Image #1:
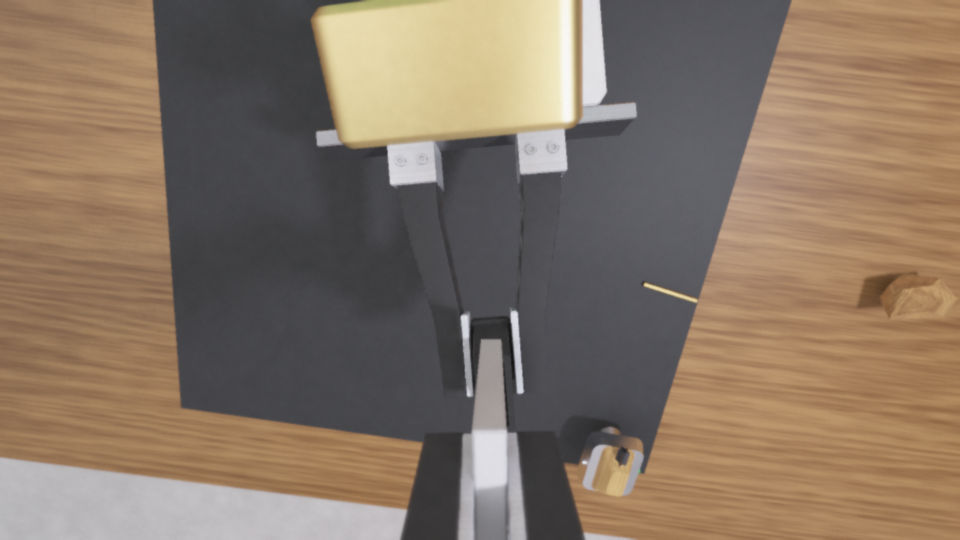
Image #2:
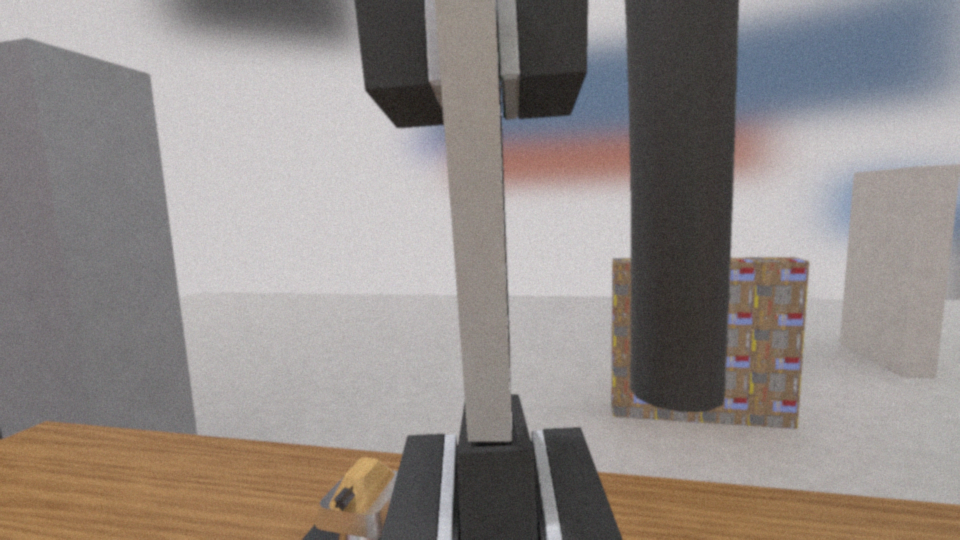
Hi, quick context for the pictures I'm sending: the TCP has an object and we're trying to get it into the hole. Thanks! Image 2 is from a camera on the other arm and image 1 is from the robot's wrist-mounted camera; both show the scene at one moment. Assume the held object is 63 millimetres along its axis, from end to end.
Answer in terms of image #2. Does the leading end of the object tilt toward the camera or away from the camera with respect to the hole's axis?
Away
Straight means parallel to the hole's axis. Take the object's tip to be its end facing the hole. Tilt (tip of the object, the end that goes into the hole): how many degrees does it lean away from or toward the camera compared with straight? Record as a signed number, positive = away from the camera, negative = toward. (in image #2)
18°
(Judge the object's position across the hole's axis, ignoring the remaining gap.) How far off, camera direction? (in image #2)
15 mm too close to the camera.
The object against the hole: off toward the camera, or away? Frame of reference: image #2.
toward the camera
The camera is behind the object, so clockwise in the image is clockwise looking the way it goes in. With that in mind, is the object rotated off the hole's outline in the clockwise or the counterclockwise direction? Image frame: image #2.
It's rotated off in the clockwise direction.
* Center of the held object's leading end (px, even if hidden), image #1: (491, 380)
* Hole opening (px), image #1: (494, 395)
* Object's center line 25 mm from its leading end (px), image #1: (491, 414)
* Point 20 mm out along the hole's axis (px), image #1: (496, 437)
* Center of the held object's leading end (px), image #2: (492, 389)
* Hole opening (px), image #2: (493, 418)
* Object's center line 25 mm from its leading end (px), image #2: (485, 255)
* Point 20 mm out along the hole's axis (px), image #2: (488, 323)
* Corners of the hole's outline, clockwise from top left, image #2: (474, 398), (509, 397), (518, 445), (470, 447)
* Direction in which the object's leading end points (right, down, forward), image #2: [0.05, 0.95, 0.32]
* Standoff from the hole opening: 10 mm
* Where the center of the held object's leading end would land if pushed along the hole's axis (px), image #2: (495, 446)
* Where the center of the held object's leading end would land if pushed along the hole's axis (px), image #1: (491, 361)
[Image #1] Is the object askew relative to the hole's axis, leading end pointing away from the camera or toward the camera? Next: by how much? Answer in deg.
18° away
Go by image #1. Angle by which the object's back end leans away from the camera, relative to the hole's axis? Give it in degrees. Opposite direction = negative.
-18
